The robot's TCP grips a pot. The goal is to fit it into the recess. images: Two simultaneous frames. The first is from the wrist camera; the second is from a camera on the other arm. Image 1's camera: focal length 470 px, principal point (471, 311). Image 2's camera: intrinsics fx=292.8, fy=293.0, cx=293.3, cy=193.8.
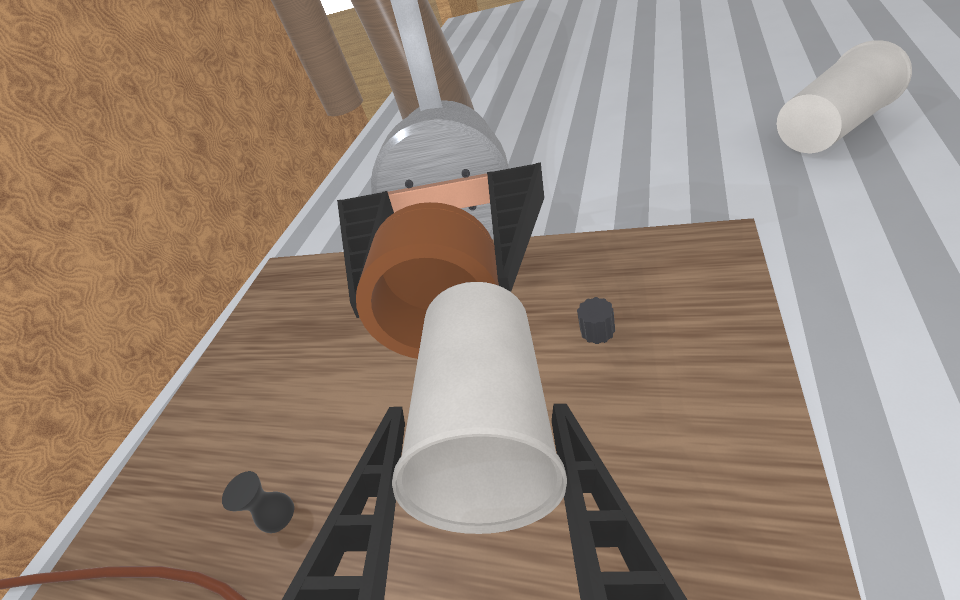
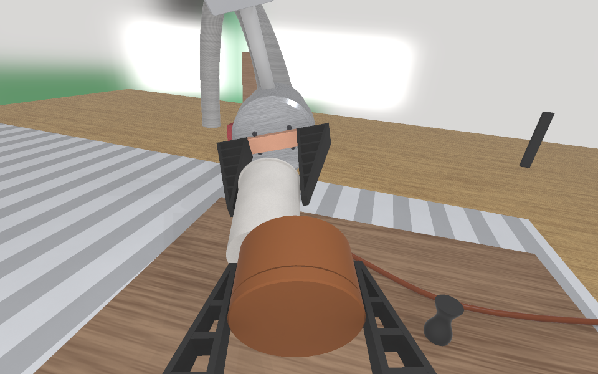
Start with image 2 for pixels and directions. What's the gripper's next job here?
Move the pot 0.018 m to the right and 0.008 m nearer to the camera. Then slide it straight in.
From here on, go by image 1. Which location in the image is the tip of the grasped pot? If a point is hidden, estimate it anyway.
(476, 324)
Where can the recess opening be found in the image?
(428, 307)
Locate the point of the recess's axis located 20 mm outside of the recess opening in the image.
(425, 339)
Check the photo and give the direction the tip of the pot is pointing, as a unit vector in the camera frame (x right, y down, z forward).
[-0.01, -0.61, 0.80]
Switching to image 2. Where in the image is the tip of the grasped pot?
(262, 257)
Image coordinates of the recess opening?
(295, 258)
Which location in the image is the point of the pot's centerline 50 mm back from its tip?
(268, 203)
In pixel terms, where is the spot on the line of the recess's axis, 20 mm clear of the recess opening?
(294, 232)
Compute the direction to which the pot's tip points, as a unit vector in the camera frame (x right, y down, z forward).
[0.01, 0.58, -0.81]
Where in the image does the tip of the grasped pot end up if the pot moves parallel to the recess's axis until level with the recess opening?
(261, 267)
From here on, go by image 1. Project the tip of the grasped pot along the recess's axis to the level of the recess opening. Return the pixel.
(475, 313)
